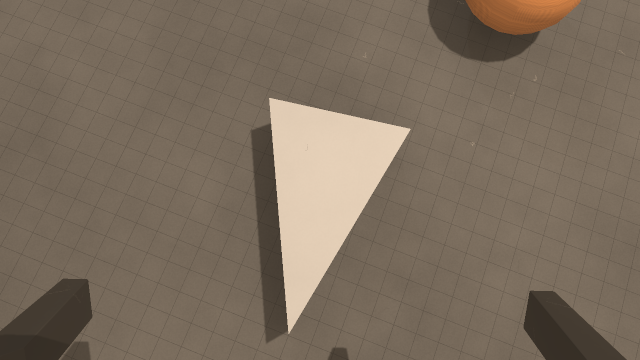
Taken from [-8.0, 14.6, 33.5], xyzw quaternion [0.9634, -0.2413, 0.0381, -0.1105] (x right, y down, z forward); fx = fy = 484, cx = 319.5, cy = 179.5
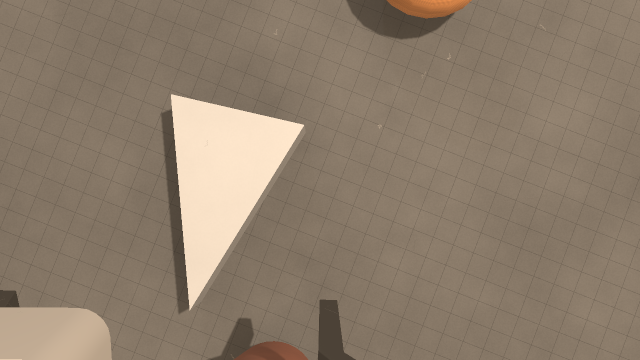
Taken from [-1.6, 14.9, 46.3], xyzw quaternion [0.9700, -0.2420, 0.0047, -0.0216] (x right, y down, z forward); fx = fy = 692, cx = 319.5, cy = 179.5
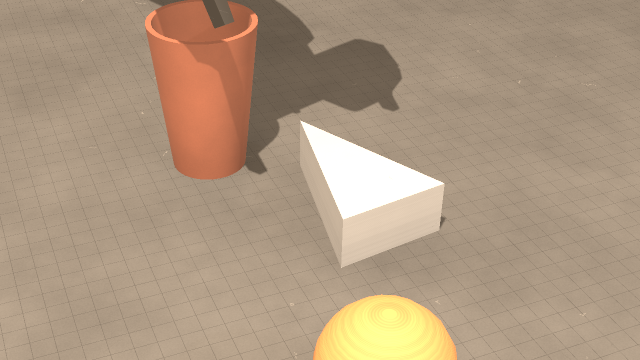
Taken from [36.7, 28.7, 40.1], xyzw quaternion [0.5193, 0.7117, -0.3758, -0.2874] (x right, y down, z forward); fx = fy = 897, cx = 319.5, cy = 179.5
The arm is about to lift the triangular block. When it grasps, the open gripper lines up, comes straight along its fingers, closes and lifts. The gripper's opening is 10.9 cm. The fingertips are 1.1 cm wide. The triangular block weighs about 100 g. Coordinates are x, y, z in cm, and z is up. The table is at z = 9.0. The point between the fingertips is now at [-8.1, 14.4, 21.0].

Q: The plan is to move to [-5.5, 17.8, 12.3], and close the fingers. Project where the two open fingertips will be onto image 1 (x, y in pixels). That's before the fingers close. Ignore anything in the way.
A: [202, 199] and [447, 206]

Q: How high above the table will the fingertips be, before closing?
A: 3.3 cm

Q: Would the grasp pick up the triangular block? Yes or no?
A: No
